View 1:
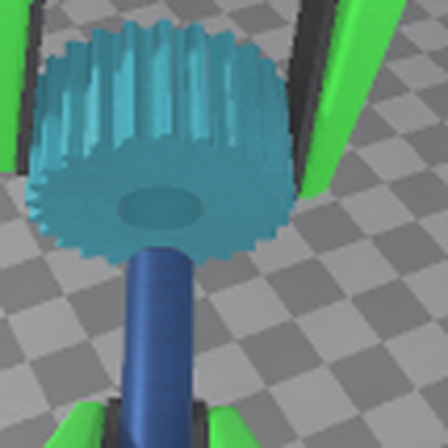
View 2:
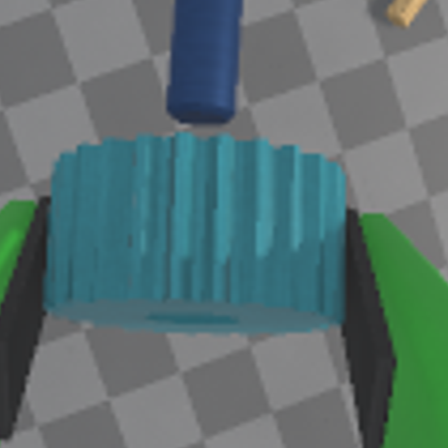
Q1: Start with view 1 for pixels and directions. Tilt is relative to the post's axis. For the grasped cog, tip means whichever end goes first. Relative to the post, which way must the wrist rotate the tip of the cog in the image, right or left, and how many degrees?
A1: Left, 2 degrees
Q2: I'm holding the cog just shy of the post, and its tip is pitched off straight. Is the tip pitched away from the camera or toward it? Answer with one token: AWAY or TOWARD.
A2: AWAY
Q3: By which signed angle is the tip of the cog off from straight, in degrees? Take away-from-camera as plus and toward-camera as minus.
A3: +3°
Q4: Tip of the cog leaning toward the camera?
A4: No
